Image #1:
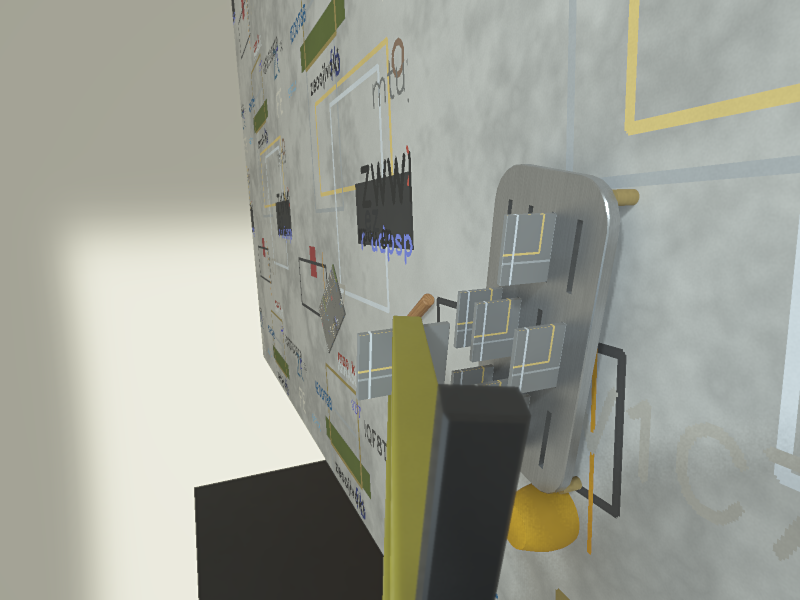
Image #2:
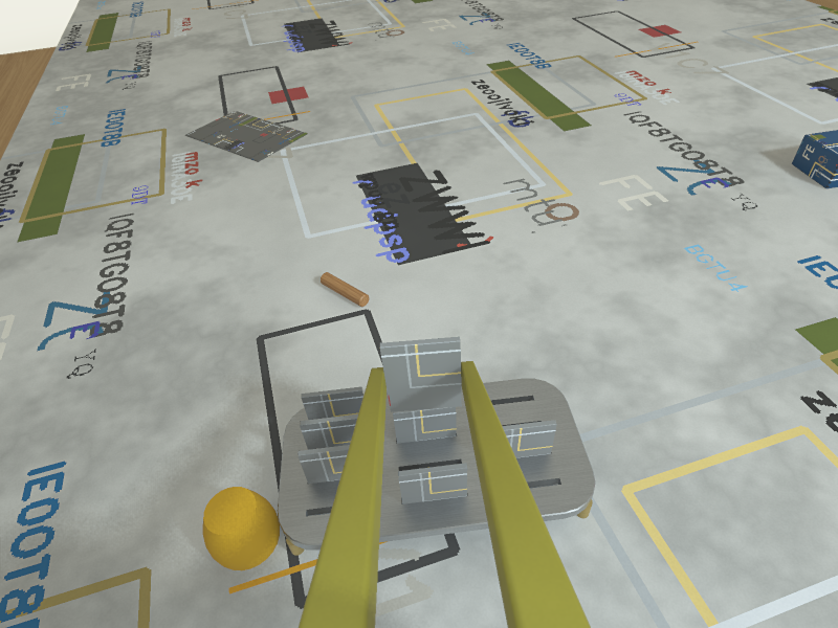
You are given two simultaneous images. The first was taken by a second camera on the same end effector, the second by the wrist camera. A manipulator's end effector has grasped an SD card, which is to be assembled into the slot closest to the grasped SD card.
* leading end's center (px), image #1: x=446, y=353
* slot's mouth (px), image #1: x=536, y=340
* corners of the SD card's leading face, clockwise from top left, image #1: x=447, y=321, x=450, y=323, x=444, y=385, x=442, y=382
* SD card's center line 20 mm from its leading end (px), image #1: x=392, y=362
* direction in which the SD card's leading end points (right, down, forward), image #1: [0.92, -0.12, 0.36]
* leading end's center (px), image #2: x=426, y=407
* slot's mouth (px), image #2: x=430, y=465
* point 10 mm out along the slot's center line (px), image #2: x=429, y=451
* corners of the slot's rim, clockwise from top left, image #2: x=398, y=466, x=461, y=458, x=462, y=464, x=399, y=472
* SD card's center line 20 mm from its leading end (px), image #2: x=422, y=368
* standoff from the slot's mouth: 0.0374 m
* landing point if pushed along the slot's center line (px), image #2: x=430, y=466
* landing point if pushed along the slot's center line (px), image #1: x=536, y=340

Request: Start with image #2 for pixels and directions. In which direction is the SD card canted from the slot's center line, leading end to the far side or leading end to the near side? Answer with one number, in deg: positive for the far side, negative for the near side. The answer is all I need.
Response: 0

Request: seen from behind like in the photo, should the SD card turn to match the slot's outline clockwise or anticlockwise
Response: anticlockwise
